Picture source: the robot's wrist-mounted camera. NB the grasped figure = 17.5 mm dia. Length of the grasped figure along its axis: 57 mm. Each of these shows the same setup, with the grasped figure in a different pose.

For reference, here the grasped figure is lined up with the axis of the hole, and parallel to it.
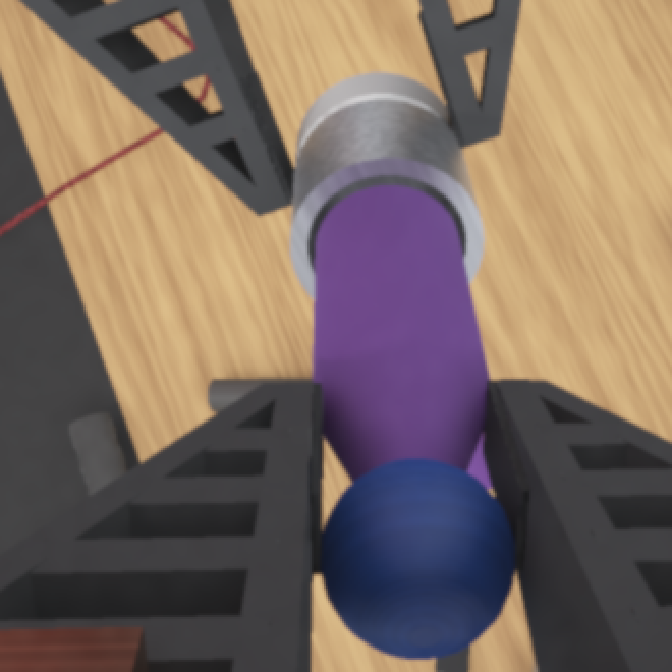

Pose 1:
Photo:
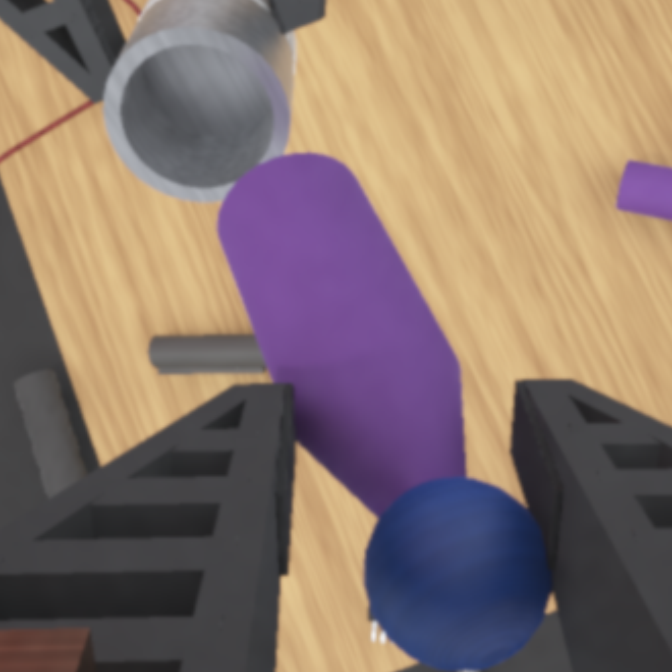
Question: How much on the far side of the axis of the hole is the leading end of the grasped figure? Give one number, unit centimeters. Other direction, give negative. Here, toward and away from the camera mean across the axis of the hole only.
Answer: 0.15

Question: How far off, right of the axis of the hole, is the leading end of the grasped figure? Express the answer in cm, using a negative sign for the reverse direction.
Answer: 1.28

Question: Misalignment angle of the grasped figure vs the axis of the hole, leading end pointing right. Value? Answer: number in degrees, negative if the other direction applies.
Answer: -20
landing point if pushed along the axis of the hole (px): [294, 150]

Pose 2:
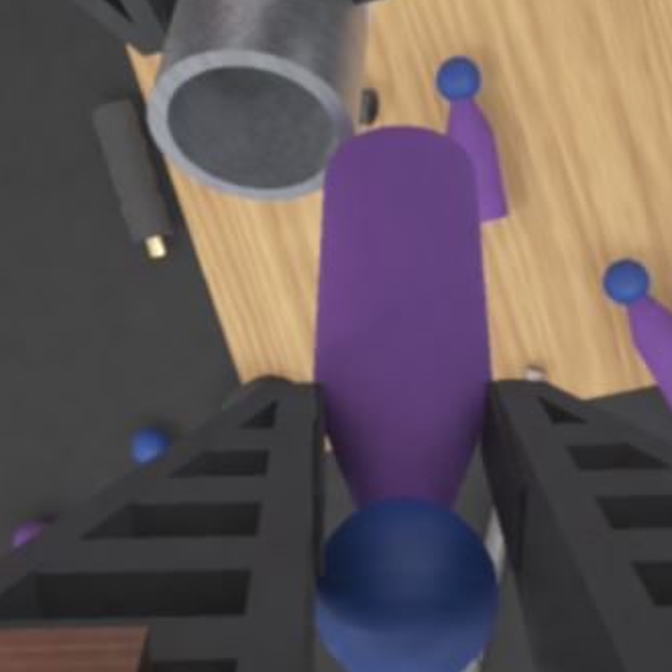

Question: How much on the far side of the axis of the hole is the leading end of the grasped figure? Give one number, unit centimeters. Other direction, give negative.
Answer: 0.13

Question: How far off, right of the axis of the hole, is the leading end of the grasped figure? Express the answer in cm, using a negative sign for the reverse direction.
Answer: 1.75

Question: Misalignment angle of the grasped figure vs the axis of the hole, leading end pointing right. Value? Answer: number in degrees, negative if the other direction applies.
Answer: -4
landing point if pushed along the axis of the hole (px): [401, 163]

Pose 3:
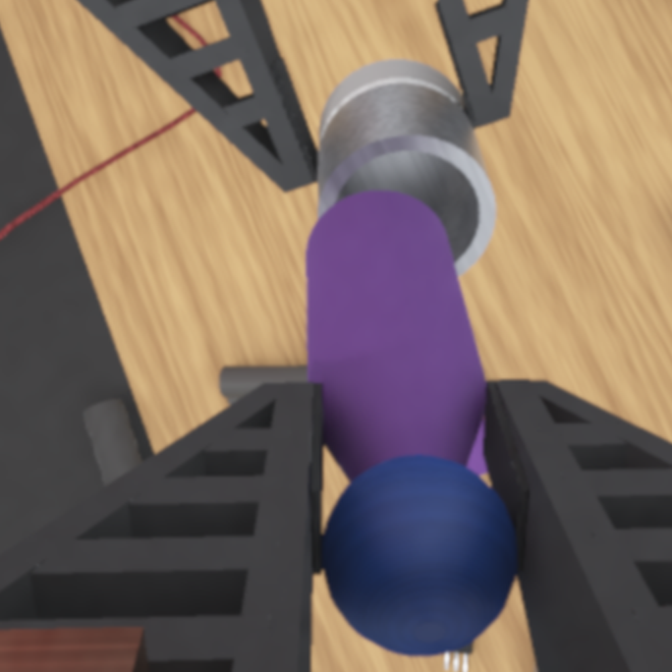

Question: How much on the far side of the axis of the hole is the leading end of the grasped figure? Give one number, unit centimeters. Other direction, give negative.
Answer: -0.17

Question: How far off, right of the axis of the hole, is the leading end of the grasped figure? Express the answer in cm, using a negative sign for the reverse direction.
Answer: -0.42

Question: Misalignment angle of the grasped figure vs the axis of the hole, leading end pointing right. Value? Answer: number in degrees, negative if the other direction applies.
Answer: -2
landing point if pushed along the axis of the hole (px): [373, 210]

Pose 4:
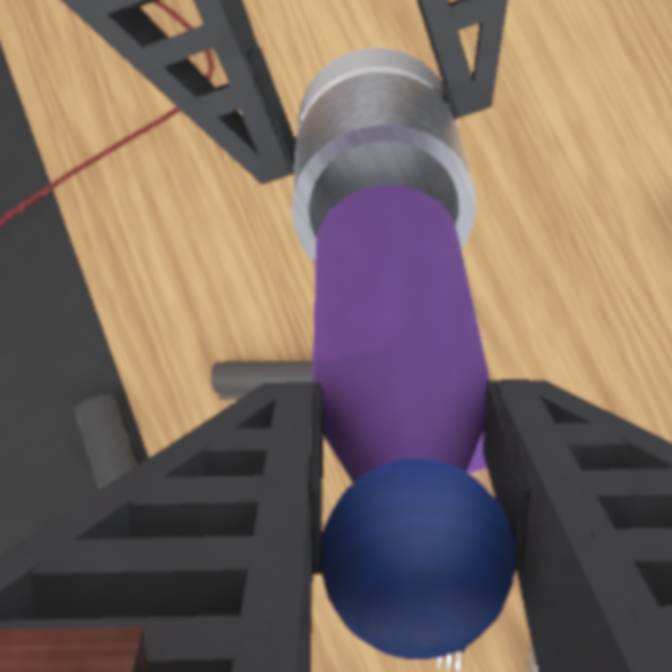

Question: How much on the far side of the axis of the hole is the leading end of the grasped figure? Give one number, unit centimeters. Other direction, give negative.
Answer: 0.04

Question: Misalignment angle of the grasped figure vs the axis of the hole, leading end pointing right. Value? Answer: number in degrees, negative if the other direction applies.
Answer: 0
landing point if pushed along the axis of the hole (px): [384, 214]

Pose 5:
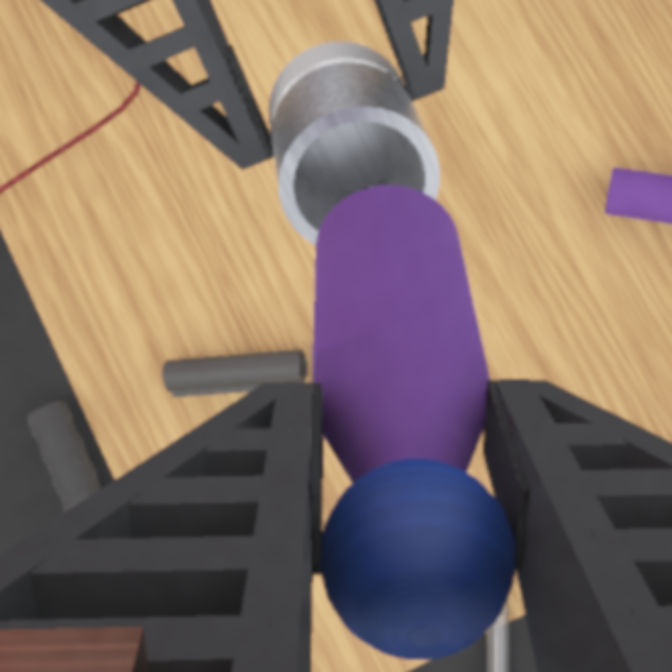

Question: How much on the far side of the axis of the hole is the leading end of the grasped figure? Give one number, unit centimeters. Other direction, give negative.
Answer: -0.39

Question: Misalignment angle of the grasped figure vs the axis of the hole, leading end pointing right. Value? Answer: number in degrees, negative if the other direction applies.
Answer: 6
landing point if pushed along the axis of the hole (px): [359, 158]

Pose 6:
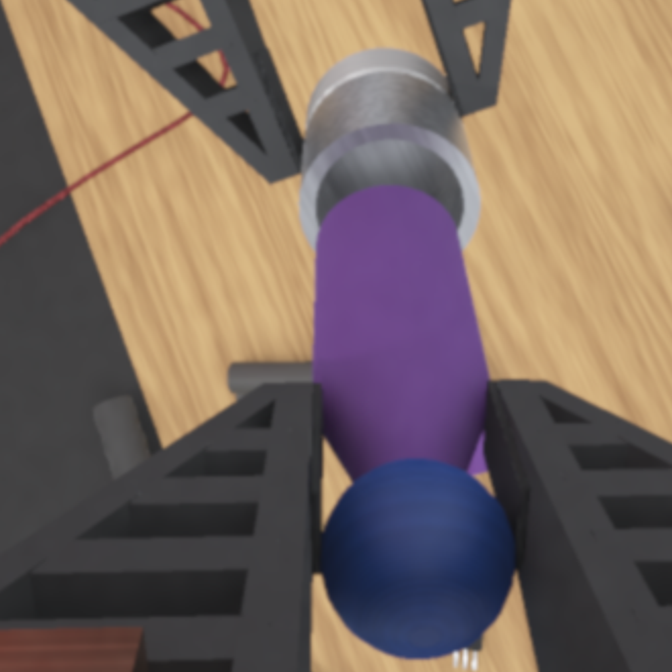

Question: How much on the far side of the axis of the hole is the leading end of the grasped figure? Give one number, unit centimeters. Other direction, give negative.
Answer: -0.01

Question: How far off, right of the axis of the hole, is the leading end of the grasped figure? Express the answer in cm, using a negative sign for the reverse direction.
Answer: -0.07

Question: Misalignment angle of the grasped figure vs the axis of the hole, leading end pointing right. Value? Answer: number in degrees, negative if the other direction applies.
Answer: -1
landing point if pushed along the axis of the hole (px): [384, 208]

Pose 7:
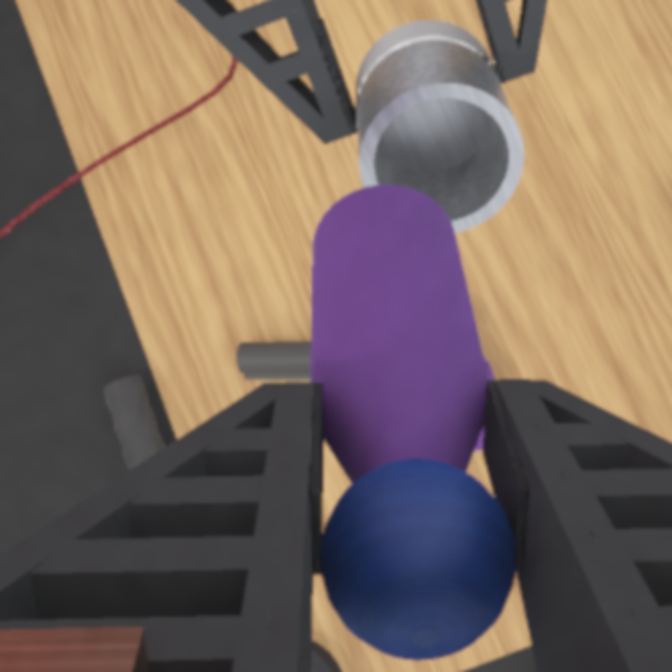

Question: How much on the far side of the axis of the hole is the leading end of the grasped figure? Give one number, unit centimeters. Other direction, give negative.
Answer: -0.22

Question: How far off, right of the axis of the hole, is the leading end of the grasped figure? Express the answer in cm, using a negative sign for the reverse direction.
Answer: -0.92

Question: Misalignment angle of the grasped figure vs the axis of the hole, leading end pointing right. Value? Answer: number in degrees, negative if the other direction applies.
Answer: 0
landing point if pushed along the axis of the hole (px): [376, 159]
